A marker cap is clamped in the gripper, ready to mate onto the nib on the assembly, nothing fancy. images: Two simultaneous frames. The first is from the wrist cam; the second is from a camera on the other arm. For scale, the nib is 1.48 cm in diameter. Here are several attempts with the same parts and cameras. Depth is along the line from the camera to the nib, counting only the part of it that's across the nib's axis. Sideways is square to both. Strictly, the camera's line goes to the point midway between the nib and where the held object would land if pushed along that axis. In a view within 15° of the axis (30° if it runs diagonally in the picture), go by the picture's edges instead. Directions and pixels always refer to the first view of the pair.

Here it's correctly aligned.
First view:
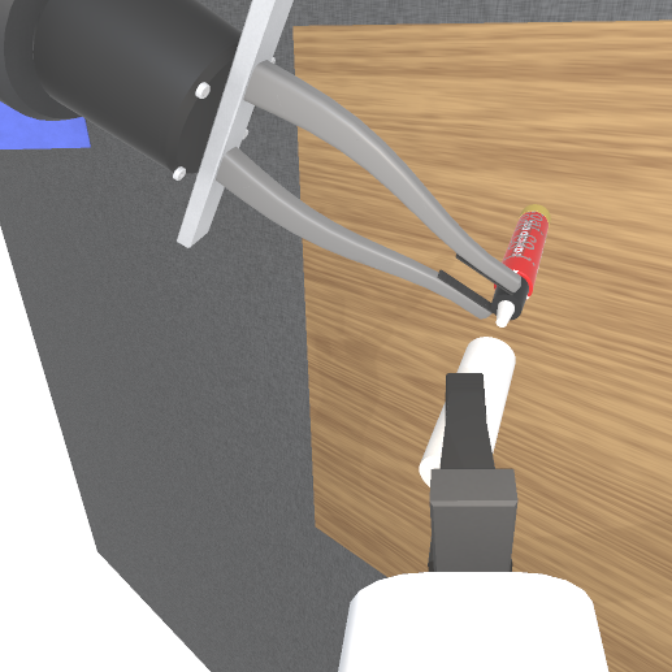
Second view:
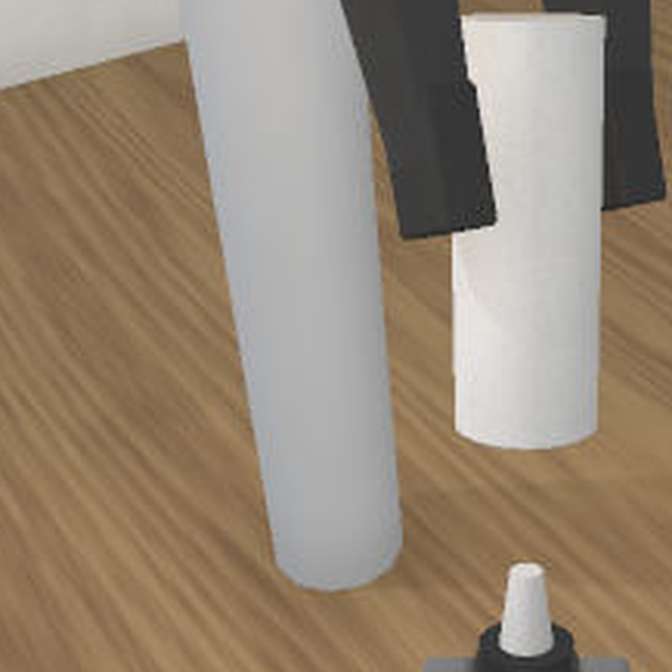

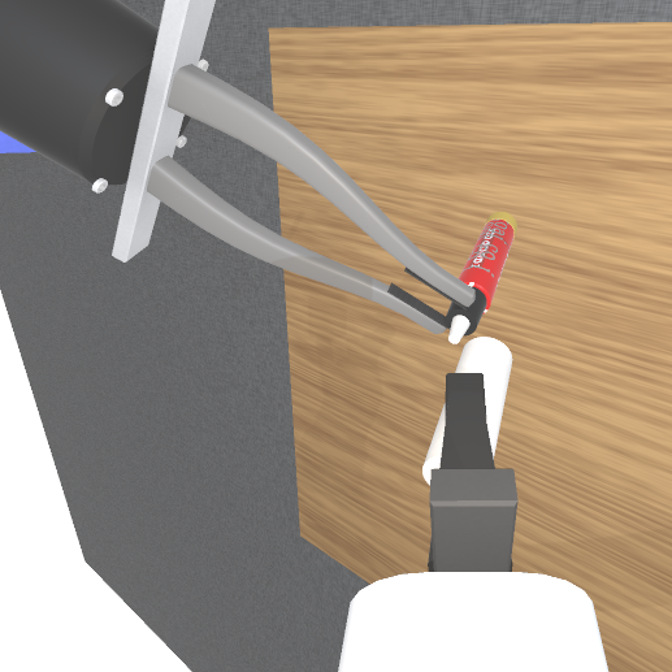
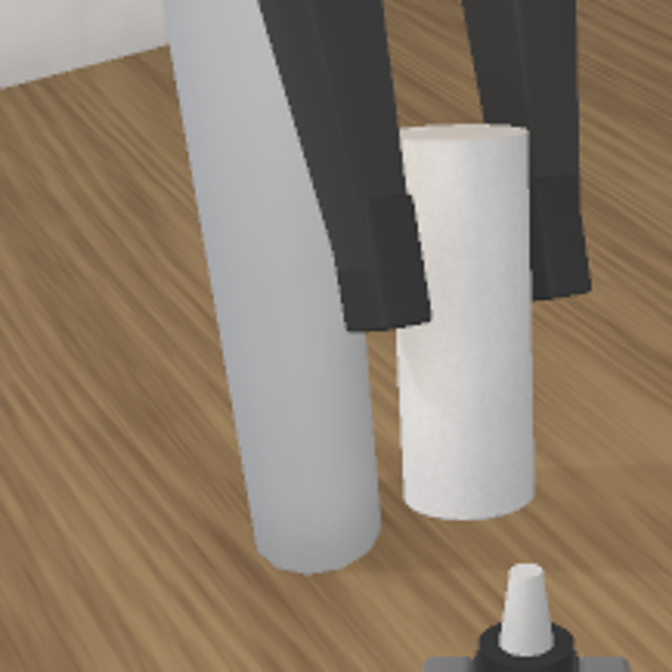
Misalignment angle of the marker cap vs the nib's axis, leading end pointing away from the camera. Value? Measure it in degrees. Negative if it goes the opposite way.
0.6

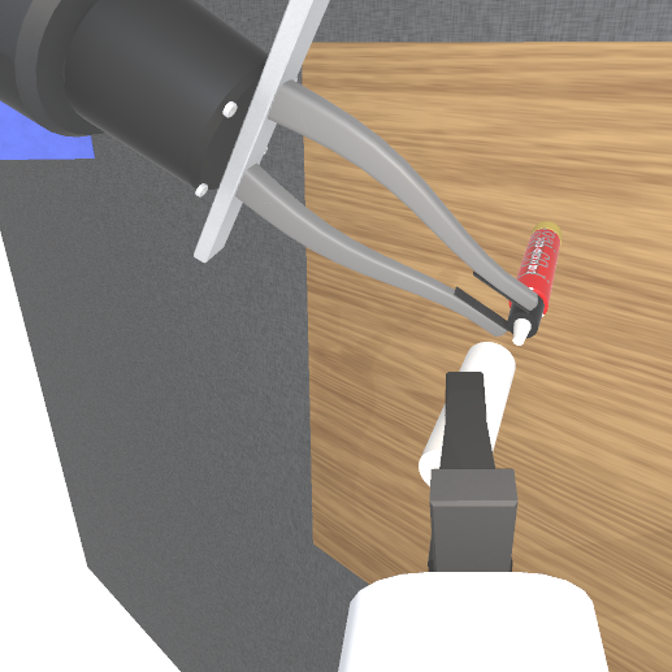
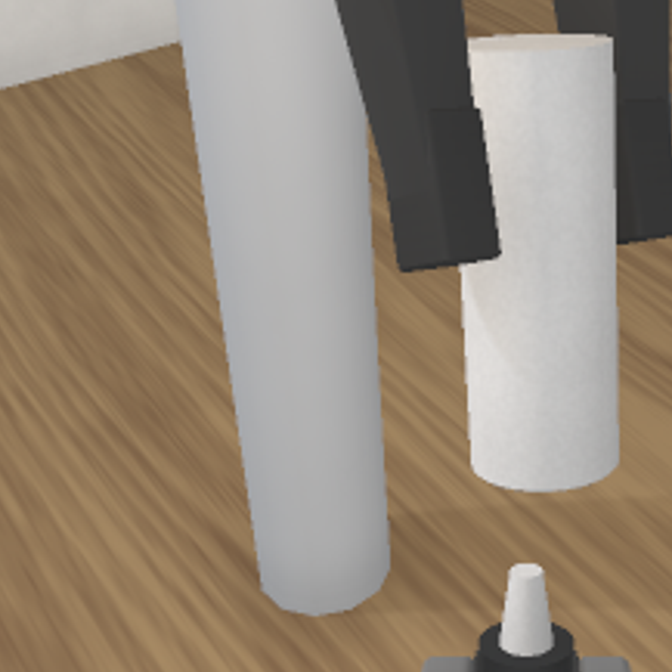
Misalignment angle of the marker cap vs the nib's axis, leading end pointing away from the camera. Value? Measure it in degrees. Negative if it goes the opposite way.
2.7

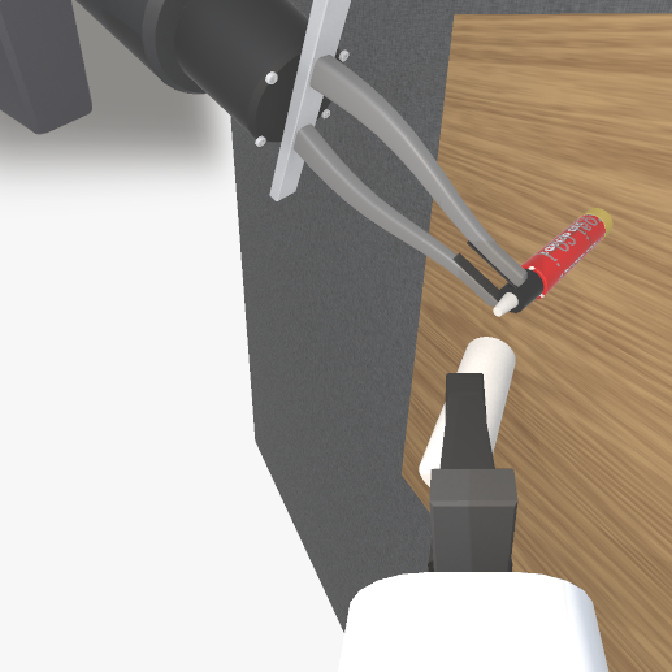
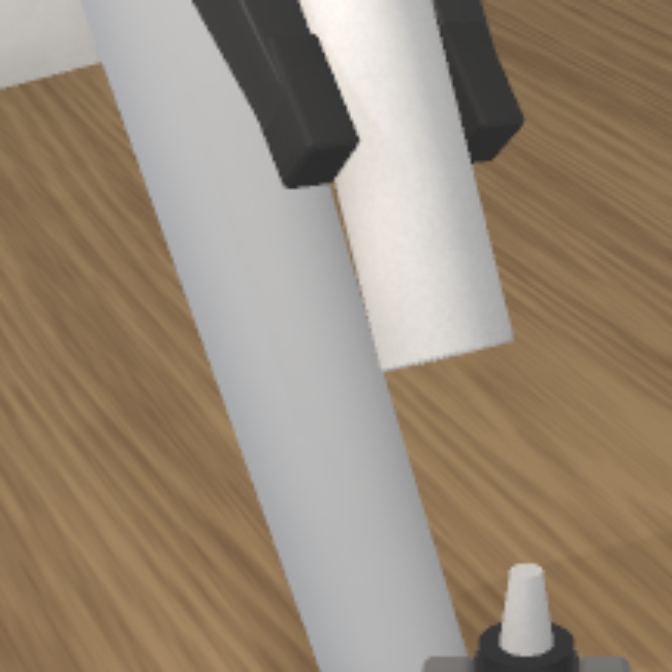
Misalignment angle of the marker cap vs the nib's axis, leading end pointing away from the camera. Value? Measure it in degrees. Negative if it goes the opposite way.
13.1
